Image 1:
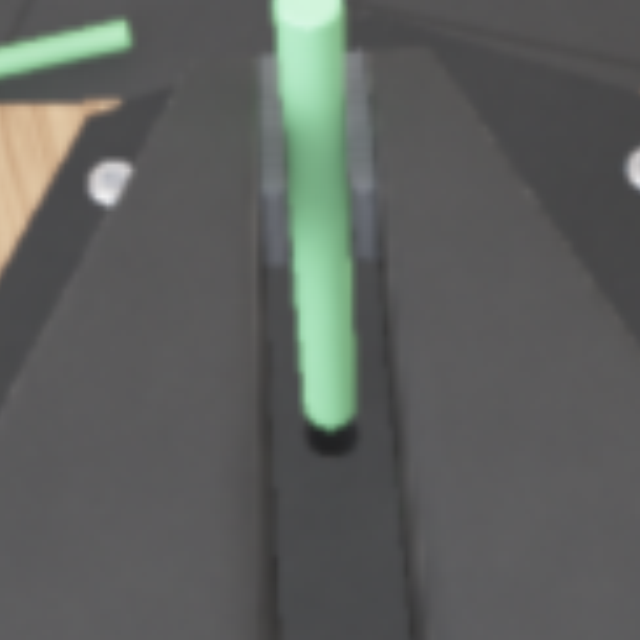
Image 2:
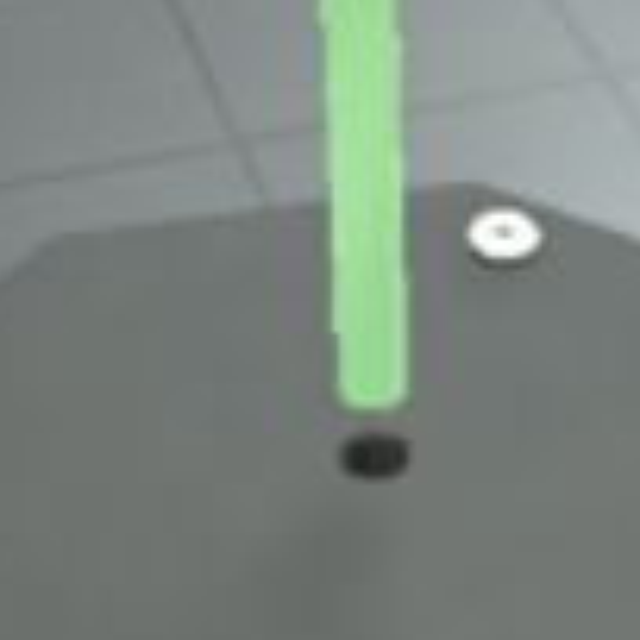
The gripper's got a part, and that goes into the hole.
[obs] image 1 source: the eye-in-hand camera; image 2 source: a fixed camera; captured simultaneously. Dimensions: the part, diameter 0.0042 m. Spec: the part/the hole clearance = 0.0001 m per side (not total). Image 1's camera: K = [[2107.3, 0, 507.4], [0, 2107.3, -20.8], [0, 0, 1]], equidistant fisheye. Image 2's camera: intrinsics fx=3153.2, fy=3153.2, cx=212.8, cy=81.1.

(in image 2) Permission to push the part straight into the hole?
Yes. It's lined up and straight, so guide it straight in.
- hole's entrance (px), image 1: (332, 432)
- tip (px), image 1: (330, 406)
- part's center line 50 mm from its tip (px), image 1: (310, 46)
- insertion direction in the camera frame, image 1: [-0.05, 0.63, 0.78]
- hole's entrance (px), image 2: (374, 454)
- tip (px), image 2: (373, 391)
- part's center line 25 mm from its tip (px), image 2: (361, 49)
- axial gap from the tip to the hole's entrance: 0.5 cm
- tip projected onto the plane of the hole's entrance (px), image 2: (375, 454)
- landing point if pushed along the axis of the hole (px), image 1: (331, 432)
